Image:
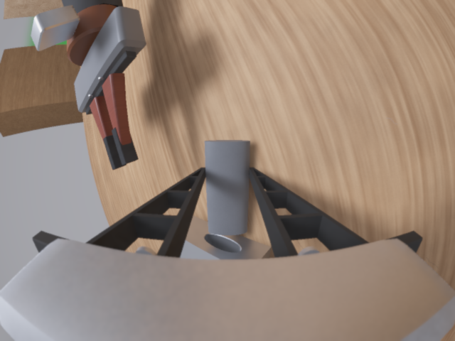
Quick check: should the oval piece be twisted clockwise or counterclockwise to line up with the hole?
clockwise

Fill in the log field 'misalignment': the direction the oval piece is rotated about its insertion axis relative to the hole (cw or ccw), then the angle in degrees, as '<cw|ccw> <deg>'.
ccw 37.2

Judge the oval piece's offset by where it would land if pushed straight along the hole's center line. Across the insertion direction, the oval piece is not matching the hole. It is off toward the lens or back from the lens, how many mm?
Back from the lens, 3.9 mm.

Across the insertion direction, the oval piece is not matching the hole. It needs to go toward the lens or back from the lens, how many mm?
Toward the lens, 3.9 mm.

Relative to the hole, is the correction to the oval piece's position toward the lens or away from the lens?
Toward the lens

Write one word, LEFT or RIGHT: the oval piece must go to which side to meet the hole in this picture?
LEFT
